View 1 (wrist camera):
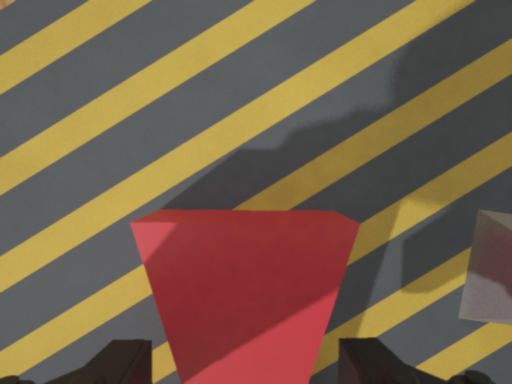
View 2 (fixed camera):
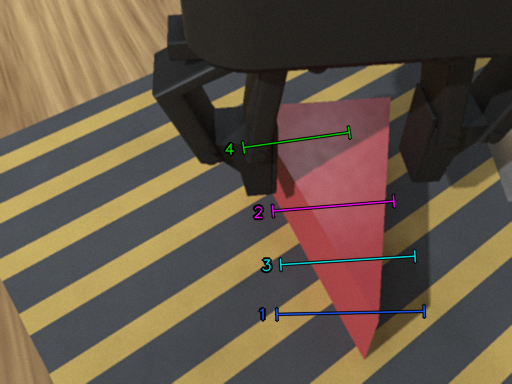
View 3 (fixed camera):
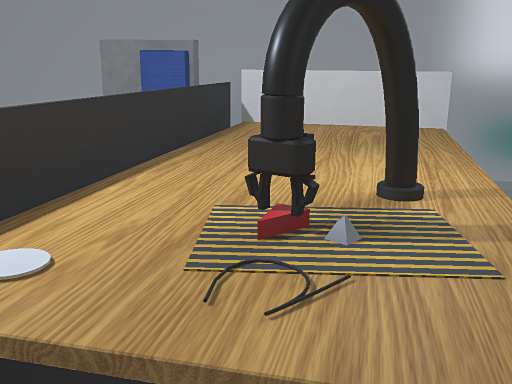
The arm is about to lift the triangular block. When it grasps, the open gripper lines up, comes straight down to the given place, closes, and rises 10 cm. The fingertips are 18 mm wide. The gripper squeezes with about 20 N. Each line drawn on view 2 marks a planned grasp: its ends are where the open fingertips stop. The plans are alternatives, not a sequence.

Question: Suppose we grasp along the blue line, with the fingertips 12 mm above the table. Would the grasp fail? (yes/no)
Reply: no

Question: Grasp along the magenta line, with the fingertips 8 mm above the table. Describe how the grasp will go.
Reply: It's held firmly, and lifts cleanly.

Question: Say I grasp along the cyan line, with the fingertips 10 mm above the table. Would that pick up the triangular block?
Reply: Yes
